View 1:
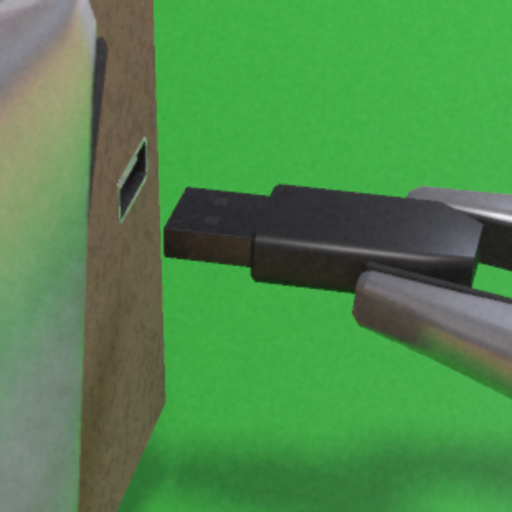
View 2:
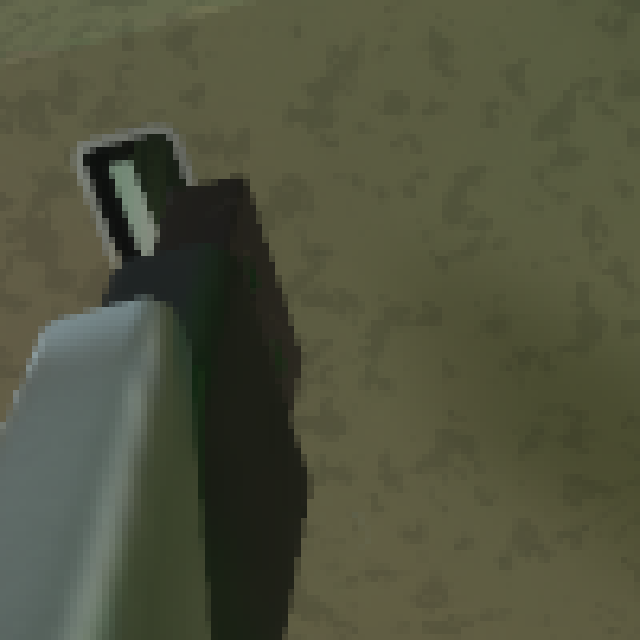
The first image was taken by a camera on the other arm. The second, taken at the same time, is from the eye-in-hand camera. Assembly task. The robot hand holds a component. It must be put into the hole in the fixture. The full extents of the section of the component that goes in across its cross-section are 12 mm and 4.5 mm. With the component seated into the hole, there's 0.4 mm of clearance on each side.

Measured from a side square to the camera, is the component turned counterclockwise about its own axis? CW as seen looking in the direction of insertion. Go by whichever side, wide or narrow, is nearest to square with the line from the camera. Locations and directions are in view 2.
Yes
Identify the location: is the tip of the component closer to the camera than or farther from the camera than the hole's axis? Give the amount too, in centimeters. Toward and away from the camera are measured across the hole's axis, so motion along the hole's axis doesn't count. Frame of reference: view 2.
0.2 cm closer
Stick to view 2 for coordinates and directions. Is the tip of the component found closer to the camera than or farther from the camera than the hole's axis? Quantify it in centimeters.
0.2 cm closer
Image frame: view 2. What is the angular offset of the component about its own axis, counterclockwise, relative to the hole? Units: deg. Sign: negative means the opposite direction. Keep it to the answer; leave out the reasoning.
-2
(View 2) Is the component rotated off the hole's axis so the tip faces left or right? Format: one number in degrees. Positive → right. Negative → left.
0
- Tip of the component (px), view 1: (174, 221)
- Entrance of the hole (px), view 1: (132, 179)
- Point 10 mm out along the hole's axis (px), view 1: (206, 187)
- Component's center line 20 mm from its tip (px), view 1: (323, 238)
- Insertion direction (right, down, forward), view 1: [-0.97, -0.14, 0.19]
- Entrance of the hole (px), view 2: (158, 238)
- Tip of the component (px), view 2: (236, 275)
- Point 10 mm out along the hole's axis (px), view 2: (134, 322)
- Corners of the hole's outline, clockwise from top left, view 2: (79, 151), (167, 130), (235, 323), (150, 342)
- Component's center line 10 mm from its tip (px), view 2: (216, 364)
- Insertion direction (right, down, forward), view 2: [0.12, -0.53, 0.84]
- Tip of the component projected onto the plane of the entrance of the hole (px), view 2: (248, 227)
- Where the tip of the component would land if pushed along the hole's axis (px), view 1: (133, 216)
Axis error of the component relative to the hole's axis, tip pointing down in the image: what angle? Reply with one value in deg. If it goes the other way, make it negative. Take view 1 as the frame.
0
